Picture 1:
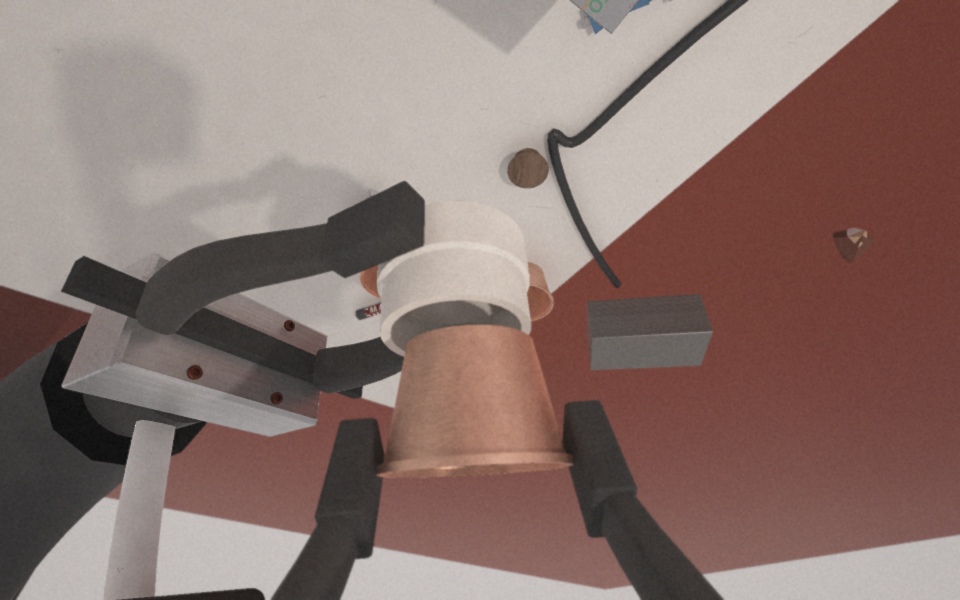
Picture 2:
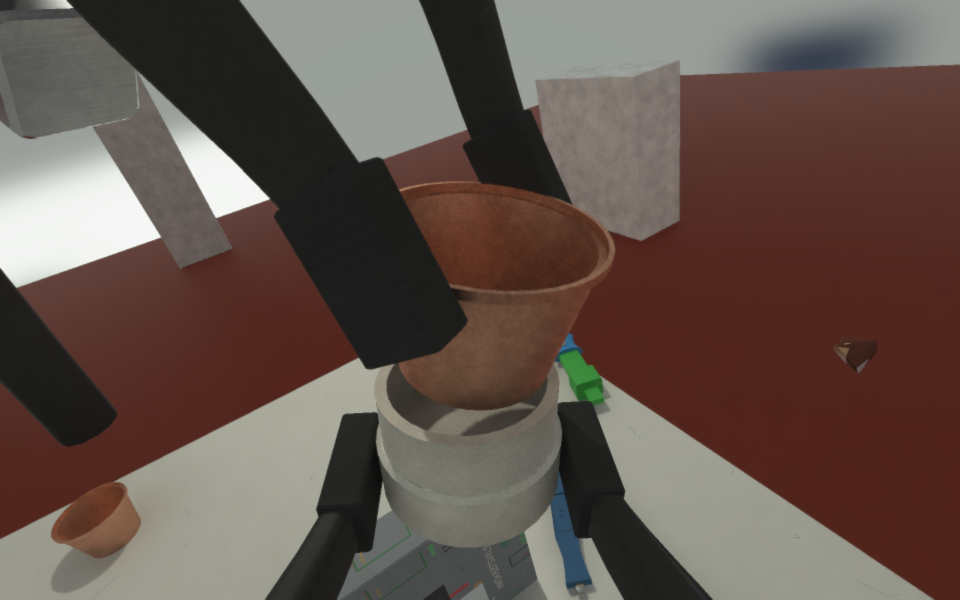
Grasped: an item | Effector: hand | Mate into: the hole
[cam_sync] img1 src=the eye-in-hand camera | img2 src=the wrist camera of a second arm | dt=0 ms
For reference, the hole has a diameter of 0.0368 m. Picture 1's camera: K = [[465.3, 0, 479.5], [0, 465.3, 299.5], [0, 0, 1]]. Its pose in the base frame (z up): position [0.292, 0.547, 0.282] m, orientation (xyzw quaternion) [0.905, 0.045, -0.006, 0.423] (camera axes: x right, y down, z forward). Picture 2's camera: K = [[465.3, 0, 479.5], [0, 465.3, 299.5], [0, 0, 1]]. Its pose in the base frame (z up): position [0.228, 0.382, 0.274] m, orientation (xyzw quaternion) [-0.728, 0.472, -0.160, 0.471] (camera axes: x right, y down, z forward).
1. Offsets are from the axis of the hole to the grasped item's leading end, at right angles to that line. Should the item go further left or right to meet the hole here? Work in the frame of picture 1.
left

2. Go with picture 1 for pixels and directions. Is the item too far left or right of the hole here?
right
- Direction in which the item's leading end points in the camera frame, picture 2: [-0.10, 0.83, 0.55]
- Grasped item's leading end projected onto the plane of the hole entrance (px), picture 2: [473, 368]

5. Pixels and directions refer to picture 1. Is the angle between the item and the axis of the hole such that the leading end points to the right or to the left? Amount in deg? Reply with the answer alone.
1° right

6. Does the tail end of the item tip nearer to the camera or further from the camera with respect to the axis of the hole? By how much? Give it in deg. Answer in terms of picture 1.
8° further

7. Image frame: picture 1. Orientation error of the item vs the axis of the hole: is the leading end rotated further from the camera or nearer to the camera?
Nearer
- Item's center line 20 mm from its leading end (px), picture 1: [473, 420]
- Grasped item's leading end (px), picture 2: [473, 354]
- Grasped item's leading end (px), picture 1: [469, 346]
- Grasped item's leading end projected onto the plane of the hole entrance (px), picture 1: [468, 333]
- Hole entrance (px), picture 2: [466, 376]
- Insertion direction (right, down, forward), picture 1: [-0.07, -0.85, 0.51]
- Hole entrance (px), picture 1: [456, 334]
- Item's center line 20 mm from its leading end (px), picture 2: [482, 280]
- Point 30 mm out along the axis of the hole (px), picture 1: [461, 441]
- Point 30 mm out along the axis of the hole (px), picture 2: [461, 257]
